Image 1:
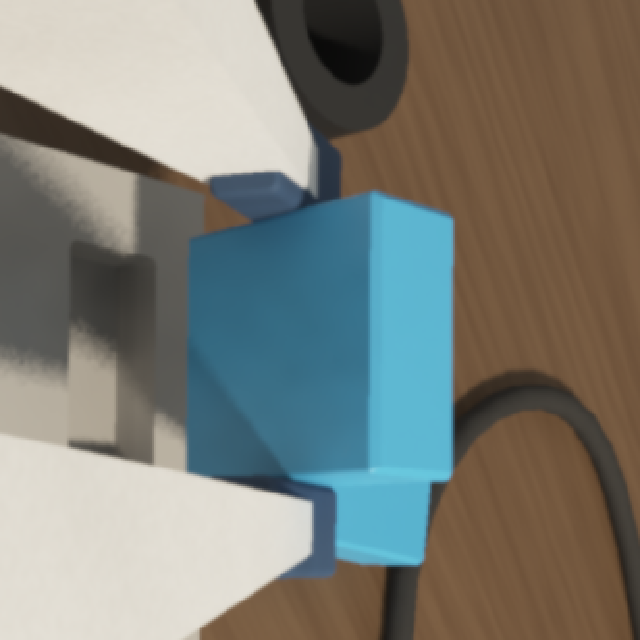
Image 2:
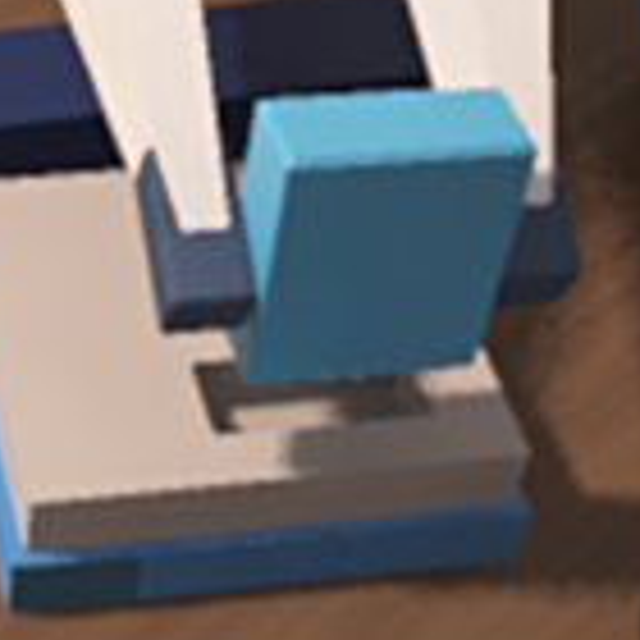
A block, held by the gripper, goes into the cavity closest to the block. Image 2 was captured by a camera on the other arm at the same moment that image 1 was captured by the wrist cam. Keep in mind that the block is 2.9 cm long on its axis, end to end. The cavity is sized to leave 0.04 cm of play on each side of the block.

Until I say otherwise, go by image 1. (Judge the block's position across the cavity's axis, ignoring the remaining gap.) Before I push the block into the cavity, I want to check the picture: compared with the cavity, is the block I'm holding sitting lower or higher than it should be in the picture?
lower

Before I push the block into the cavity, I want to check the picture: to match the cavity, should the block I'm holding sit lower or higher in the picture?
higher

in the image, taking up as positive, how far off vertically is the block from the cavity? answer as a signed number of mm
-1.3 mm

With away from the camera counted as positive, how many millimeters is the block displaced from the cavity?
6.1 mm

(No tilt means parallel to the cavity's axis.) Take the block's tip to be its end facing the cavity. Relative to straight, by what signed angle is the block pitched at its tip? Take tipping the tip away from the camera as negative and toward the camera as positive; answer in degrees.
-3.8°

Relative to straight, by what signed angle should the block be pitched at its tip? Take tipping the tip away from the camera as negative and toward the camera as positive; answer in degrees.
+3.8°

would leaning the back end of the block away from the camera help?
yes
